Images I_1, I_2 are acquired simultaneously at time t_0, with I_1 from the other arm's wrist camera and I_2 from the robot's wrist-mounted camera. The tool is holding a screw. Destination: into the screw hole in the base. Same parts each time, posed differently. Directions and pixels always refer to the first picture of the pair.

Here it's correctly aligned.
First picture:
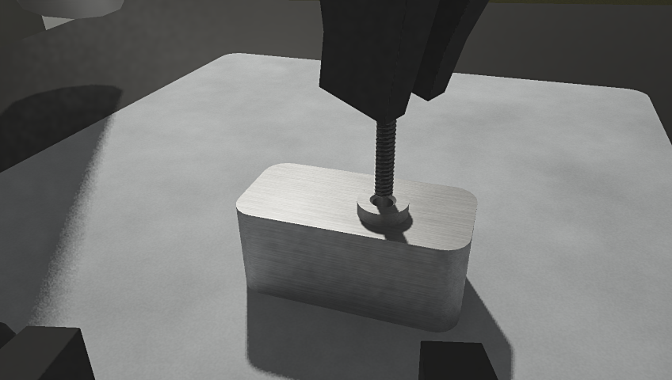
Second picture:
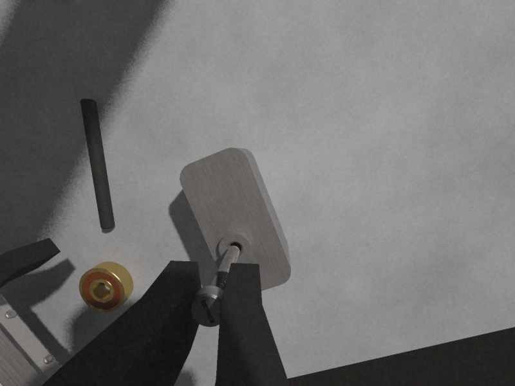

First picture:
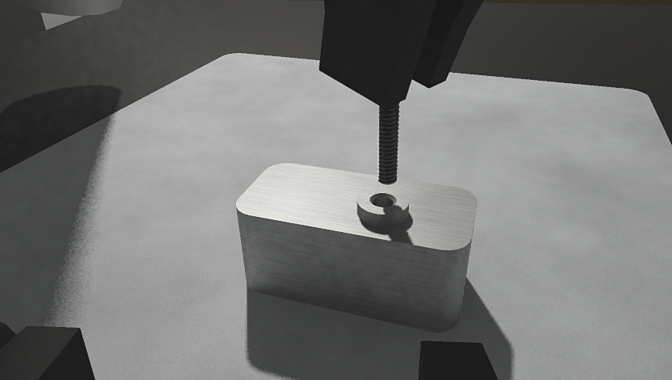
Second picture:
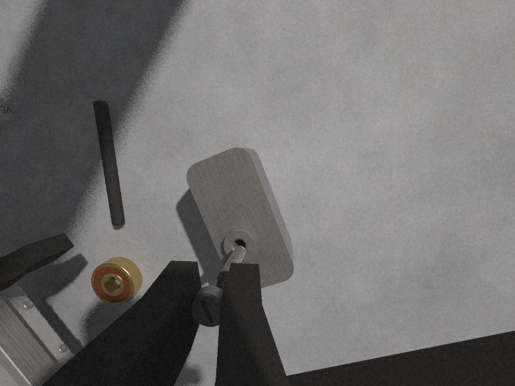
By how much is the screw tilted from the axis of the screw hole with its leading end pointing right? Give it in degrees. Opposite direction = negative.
1
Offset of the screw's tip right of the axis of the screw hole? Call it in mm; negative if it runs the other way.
1
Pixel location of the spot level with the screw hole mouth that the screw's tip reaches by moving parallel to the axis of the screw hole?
(386, 197)

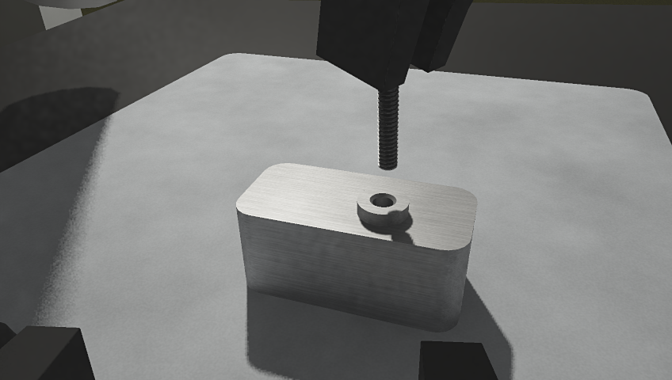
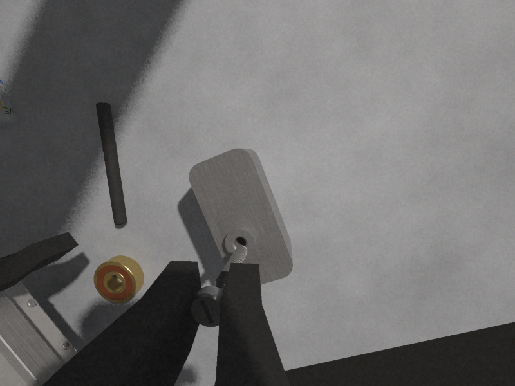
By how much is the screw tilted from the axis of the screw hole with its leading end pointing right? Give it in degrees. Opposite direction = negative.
2
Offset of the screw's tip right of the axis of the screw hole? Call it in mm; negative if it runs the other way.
1
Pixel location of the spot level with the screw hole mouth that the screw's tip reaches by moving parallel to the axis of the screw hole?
(386, 195)

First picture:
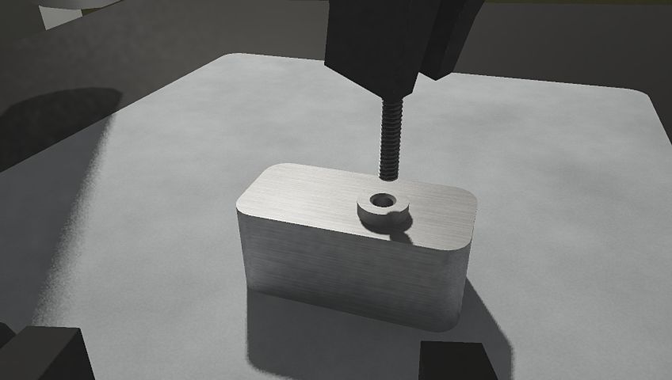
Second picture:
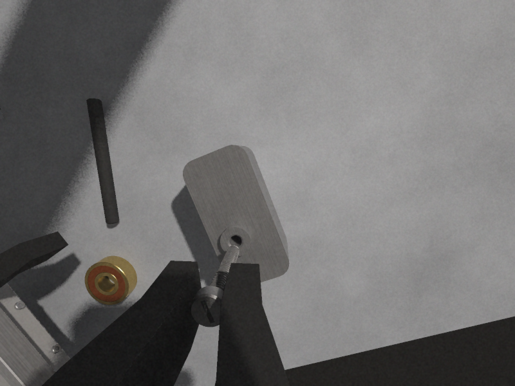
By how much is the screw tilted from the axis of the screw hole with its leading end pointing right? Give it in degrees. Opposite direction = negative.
0
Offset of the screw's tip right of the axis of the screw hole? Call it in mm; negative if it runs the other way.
1
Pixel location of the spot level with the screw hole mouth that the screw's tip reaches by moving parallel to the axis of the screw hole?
(387, 200)

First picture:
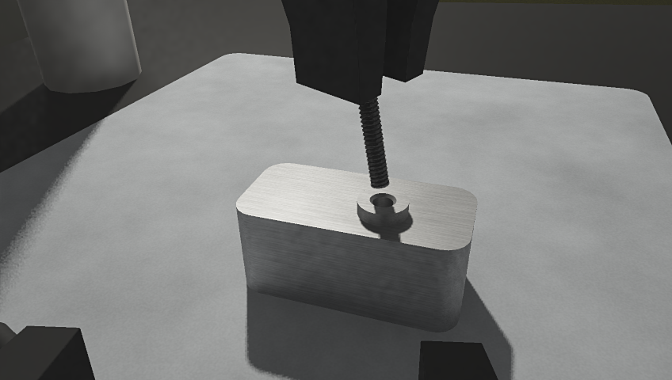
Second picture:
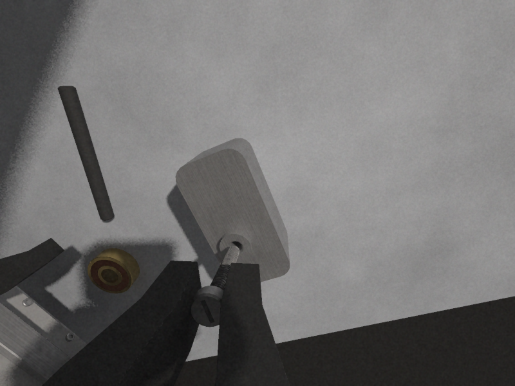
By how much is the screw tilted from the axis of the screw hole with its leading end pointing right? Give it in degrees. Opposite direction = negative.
10
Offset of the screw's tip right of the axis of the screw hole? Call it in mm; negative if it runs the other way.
-1
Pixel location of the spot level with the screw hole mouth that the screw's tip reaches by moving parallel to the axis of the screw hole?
(379, 198)
